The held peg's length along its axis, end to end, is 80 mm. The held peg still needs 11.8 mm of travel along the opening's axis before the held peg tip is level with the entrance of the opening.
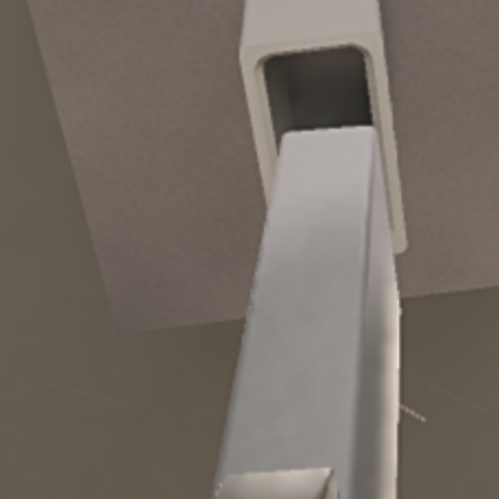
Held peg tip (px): [343, 227]
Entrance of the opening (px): [327, 154]
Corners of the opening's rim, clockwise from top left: [260, 61], [363, 49], [388, 240], [293, 252]
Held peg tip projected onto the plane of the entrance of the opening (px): [341, 172]
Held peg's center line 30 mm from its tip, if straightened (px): [349, 415]

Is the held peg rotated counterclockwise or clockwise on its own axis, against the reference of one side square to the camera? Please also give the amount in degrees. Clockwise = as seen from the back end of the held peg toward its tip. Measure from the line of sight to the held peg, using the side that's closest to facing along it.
Counterclockwise, 11 degrees

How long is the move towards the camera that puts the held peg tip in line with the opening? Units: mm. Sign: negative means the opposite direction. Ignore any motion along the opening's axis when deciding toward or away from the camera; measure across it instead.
2.7

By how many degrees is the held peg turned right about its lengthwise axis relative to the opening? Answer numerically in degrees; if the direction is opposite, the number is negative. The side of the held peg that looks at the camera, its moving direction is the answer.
0

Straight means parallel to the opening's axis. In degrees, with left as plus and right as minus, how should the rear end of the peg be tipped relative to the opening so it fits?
-4°
